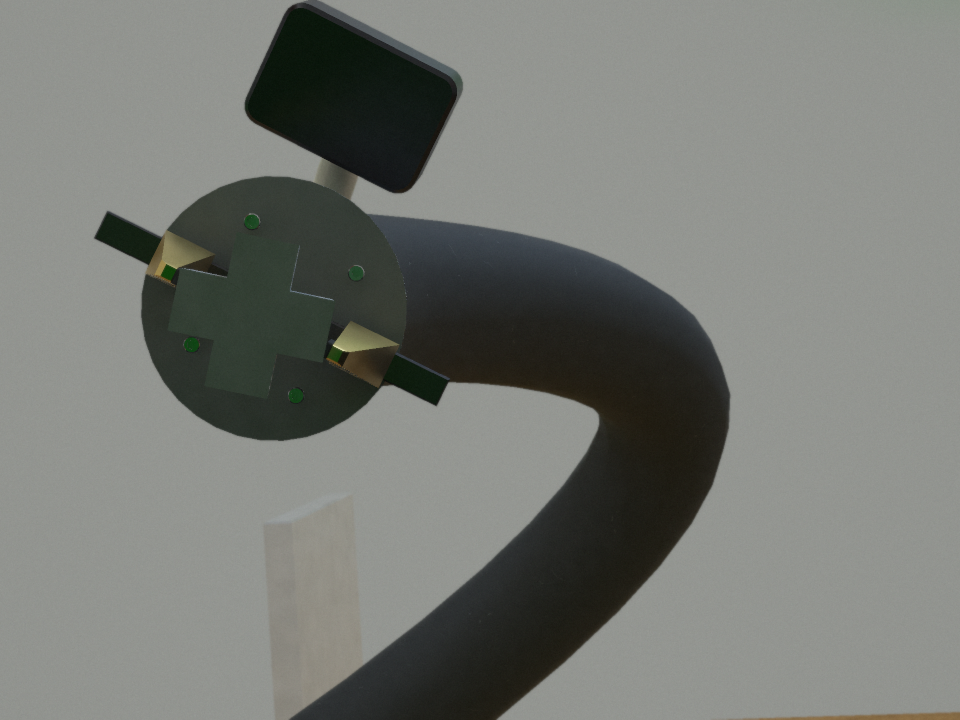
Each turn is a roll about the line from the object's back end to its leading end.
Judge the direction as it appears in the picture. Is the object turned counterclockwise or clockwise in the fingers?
counterclockwise
